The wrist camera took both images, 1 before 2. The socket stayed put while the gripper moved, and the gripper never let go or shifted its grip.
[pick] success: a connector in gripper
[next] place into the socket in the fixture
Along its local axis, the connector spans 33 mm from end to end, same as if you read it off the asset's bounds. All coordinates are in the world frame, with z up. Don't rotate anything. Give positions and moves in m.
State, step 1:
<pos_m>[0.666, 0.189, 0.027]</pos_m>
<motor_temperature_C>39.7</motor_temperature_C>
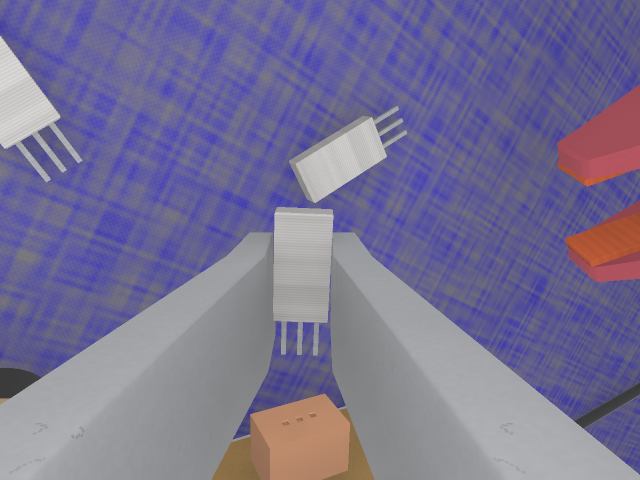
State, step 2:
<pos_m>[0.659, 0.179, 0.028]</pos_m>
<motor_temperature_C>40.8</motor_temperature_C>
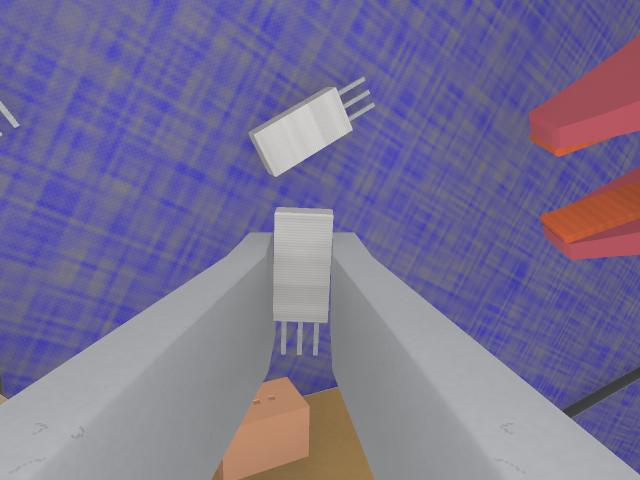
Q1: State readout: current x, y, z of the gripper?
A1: [0.659, 0.179, 0.028]
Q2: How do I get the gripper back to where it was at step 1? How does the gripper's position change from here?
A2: [0.007, 0.010, -0.001]
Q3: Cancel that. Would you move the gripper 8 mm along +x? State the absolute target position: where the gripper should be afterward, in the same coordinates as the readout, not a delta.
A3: [0.667, 0.179, 0.028]
